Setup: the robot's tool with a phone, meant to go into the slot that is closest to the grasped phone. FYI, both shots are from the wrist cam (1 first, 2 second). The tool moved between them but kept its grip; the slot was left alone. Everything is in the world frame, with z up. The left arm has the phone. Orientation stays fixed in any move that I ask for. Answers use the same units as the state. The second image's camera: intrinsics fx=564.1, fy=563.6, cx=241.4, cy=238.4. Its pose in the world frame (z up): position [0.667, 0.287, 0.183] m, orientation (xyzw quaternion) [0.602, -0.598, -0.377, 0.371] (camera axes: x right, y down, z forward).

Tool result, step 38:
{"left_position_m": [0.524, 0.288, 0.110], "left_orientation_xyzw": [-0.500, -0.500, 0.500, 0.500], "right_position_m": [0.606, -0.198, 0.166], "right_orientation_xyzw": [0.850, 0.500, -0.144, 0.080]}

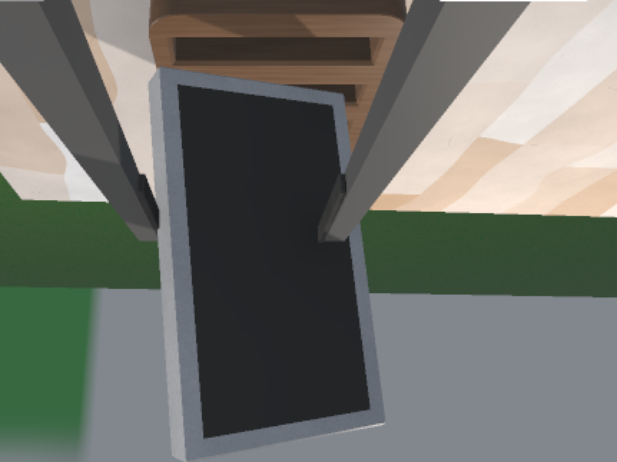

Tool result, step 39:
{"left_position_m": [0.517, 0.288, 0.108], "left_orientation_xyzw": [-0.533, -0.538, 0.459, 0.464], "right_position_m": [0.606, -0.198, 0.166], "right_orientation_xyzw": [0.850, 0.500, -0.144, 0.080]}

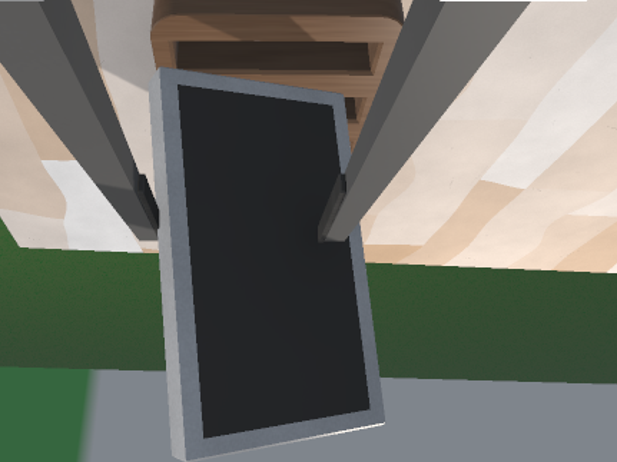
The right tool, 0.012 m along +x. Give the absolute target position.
[0.618, -0.198, 0.166]
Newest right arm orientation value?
[0.850, 0.500, -0.144, 0.080]
